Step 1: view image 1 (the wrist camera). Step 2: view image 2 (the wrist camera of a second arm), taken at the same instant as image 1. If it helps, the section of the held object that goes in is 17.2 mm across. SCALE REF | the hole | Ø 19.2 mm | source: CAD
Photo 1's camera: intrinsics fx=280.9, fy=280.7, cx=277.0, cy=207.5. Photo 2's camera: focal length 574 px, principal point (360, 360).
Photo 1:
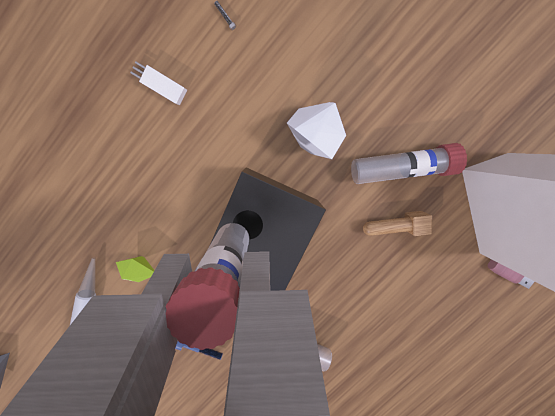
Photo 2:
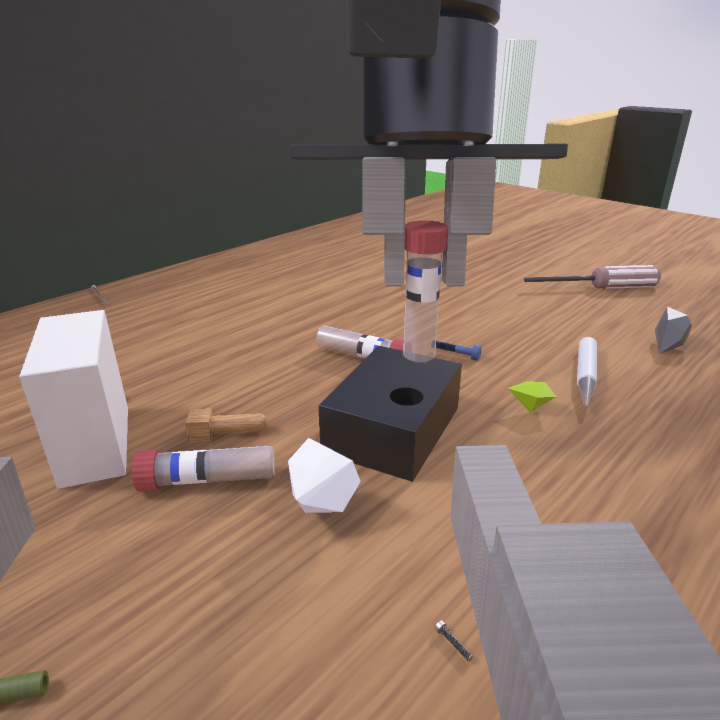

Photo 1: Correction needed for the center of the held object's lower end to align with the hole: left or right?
right

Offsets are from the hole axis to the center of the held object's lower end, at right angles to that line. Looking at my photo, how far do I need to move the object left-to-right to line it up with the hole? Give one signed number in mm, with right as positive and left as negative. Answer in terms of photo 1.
+6 mm
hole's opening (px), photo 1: (247, 225)
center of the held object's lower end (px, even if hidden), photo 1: (233, 238)
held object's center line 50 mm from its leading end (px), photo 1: (215, 282)
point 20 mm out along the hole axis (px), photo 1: (245, 235)
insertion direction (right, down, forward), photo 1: [-0.03, -0.22, 0.98]
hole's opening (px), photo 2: (406, 396)
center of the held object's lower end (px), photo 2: (419, 355)
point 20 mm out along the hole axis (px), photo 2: (407, 365)
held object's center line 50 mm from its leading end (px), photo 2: (423, 268)
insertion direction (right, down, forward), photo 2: [0.00, 0.87, 0.48]
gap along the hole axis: 27 mm
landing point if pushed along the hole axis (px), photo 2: (417, 396)
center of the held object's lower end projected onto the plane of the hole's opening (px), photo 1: (238, 224)
